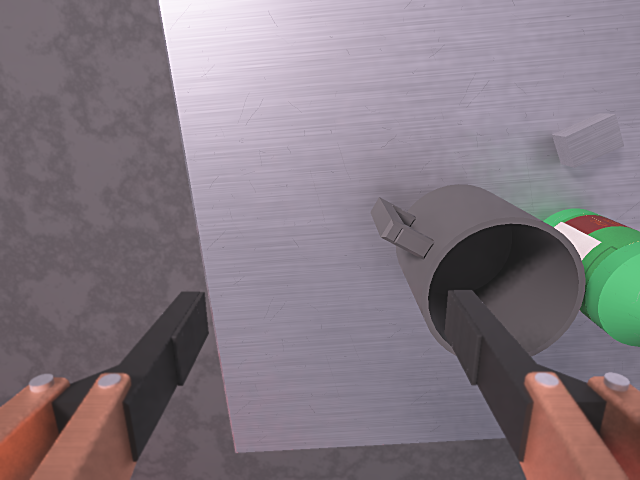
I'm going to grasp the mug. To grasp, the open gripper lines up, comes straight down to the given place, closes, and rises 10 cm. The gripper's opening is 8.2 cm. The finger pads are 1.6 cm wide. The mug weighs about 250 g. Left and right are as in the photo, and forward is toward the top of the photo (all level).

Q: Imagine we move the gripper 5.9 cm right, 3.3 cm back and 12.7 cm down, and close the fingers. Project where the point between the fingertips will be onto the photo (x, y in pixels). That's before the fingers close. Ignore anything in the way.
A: (416, 266)

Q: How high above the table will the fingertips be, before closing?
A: 4.5 cm

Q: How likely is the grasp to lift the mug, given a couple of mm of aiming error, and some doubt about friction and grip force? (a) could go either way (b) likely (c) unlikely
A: b

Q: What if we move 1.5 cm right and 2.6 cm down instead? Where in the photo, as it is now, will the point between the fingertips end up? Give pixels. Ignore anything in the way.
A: (363, 282)

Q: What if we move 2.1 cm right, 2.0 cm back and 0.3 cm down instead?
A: (383, 357)

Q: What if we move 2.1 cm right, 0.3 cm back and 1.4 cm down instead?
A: (383, 303)

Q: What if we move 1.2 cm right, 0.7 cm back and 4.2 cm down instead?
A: (354, 282)

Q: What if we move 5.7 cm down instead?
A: (325, 255)

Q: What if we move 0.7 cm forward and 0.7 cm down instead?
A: (326, 285)

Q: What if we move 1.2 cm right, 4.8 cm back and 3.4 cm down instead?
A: (350, 372)

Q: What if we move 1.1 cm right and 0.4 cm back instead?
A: (357, 323)
